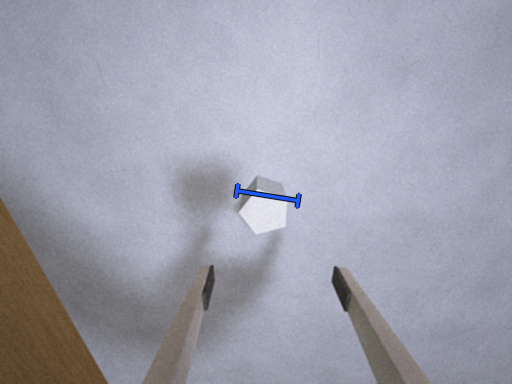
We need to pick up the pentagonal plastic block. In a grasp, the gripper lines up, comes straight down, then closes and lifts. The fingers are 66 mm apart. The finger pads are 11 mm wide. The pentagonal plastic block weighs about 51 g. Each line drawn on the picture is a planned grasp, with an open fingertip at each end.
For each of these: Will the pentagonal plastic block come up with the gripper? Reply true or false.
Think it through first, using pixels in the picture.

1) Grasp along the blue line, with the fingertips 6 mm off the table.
Open fingertips: [236, 190] and [298, 200]
Way in: clear.
The fingers overlap it by 37 mm from their tips.
Width at the pads: 42 mm
Once gripped, the pads press on it about 20° from head-on.
Weight: about 51 g
Center of mass: [264, 203], 2 mm horizontally from the middle of where it's gripped
The pads can hold that.
Answer: true
